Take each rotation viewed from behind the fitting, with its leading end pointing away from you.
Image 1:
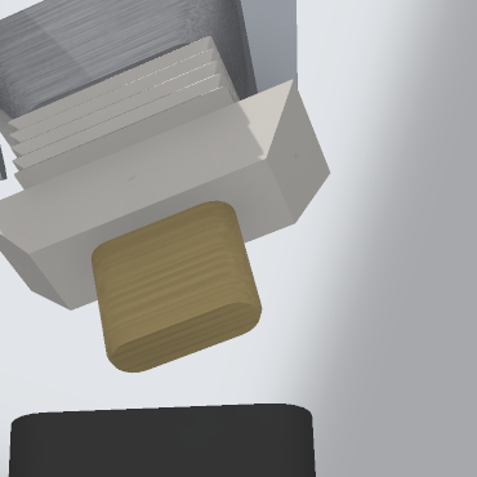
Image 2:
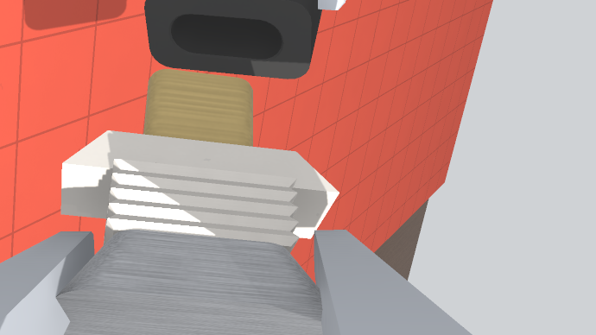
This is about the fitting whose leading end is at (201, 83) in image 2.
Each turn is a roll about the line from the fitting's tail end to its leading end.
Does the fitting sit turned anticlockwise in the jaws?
No
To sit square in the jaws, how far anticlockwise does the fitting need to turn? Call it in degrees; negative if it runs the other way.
14
